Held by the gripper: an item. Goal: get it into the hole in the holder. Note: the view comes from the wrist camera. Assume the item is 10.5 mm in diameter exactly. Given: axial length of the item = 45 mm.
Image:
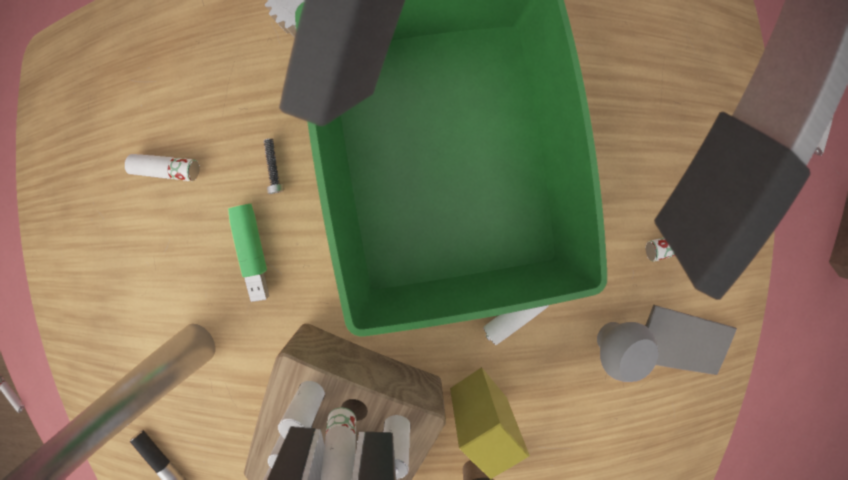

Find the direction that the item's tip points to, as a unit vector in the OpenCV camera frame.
[-0.15, -0.10, 0.98]
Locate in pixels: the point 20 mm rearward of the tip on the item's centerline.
(340, 449)
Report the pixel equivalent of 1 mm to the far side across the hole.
1.9
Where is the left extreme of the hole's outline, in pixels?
(341, 406)
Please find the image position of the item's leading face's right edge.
(354, 421)
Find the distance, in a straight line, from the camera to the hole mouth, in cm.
16.2 cm
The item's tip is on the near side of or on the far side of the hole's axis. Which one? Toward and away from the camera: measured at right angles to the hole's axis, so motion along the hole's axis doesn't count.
Near side
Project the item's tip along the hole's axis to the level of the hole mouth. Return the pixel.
(346, 403)
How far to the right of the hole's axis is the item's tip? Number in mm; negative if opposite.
-3.7
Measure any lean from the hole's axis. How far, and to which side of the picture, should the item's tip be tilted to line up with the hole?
7.0° to the right
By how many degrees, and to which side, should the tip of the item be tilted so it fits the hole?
7.0° to the right
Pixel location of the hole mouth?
(354, 410)
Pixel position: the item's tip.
(341, 418)
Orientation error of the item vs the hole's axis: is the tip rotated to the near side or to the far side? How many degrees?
5.1 degrees to the far side
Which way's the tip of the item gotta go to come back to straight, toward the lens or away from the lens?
Toward
